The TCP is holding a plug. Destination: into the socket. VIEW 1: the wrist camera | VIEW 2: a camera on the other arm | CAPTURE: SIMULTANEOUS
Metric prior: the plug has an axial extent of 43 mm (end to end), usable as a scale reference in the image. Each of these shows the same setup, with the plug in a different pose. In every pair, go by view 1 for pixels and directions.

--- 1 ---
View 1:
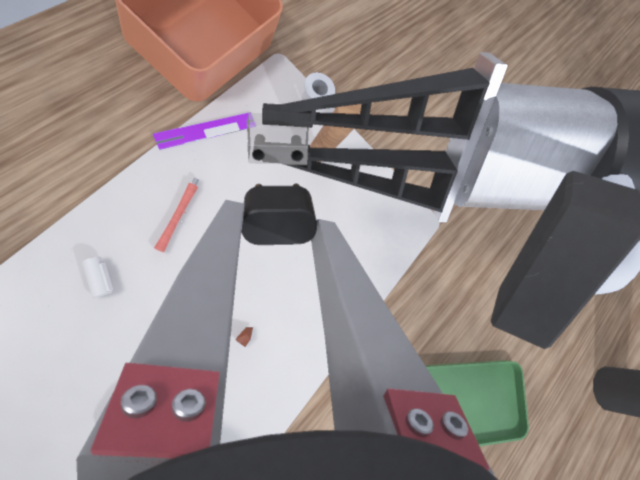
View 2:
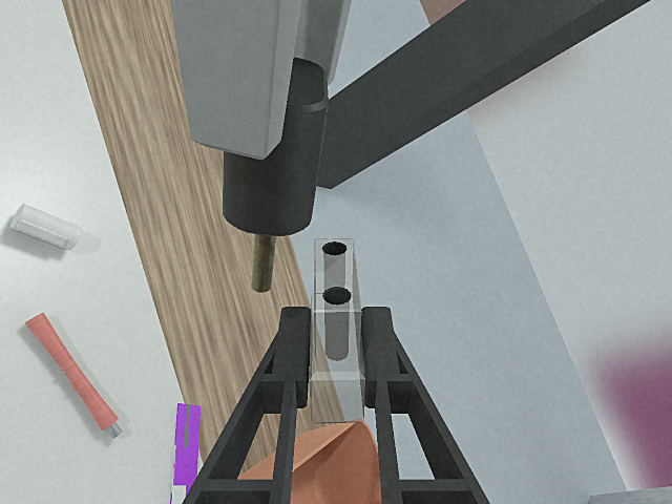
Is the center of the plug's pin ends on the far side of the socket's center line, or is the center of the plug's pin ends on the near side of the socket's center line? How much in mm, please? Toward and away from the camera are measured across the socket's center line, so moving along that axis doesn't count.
17 mm to the far side
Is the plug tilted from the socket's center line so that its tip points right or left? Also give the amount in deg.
1° left
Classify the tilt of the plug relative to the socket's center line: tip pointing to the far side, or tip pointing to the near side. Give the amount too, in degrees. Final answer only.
9° to the far side
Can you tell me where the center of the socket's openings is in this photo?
[277, 155]
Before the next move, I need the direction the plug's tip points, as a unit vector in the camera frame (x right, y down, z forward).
[-0.11, -0.53, 0.84]

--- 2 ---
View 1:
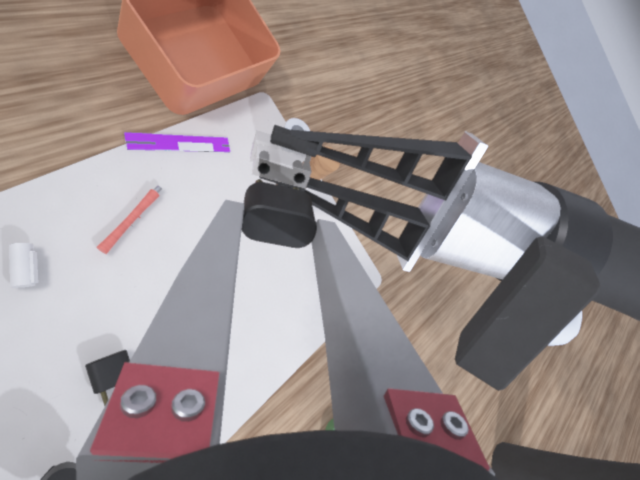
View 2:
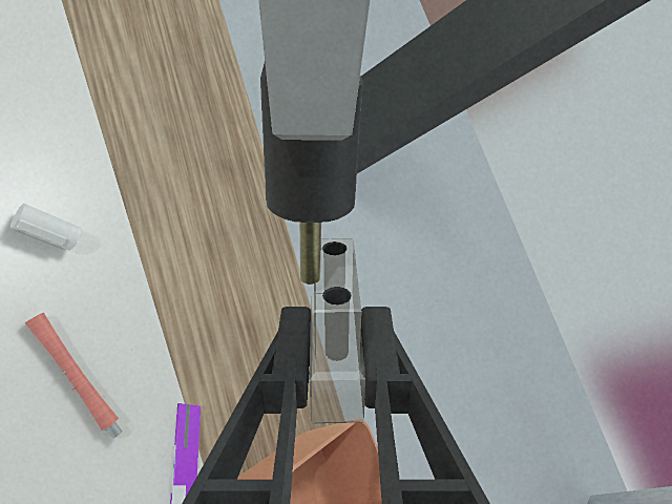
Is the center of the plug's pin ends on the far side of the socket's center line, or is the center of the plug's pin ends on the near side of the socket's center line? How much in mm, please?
6 mm to the far side
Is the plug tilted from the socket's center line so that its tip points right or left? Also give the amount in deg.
0°
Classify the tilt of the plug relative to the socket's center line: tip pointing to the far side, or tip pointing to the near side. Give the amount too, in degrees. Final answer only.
2° to the far side
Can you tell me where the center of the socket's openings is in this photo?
[281, 173]
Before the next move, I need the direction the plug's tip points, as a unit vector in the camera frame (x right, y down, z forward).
[-0.11, -0.53, 0.84]
